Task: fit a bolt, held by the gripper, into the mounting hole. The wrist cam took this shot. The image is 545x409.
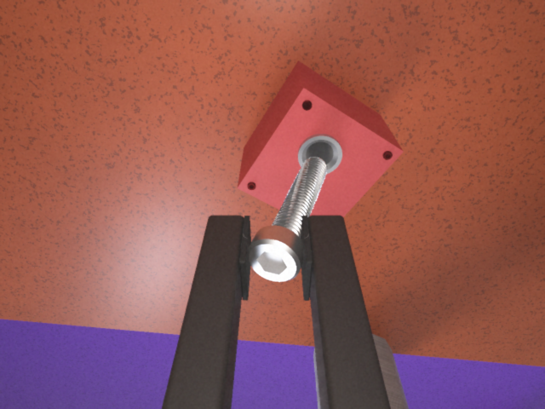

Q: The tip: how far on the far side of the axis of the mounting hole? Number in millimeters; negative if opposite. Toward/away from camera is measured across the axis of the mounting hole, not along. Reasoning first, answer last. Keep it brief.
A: Tip at (315, 167), mounting hole at (320, 156)
Gap along the axis ≈ 7.3 mm
Pushed straight in, it lands at (313, 160)
Its miss has a component of 2.4 px further from the camera
Scale that way ≈ 1.83 px/mm
Offset = 2.4 / 1.83 = 1.3 mm
Final answer: +1.3
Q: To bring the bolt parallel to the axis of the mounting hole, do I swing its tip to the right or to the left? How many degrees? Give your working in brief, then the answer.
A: Tip at (315, 167)
50 mm back along its center line: (285, 234)
If it were straight, that would be at (327, 237)
The difference has a component of 41.3 px to the left
At about 2.81 px/mm, that's 41.3 / 2.81 = 14.7 mm
Its rear end leans asin(14.7 / 50) = 17° that way, so its tip points to the right
Final answer: 17° left
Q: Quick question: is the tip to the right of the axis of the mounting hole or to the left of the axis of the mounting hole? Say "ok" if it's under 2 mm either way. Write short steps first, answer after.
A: Tip at (315, 167), mounting hole at (320, 156)
Gap along the axis ≈ 7.3 mm
Pushed straight in, it lands at (313, 160)
Its miss has a component of 6.8 px to the left
Scale that way ≈ 2.1 px/mm
Offset = 6.8 / 2.1 = 3.2 mm
Final answer: left
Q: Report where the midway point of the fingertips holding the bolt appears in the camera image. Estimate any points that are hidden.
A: (275, 234)
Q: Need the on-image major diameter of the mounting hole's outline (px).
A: 28
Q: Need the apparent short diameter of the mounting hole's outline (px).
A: 24
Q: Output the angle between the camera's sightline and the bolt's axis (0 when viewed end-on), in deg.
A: 31
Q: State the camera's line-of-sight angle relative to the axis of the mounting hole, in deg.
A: 29
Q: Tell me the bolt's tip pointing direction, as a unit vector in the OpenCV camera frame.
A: [0.31, -0.56, 0.77]
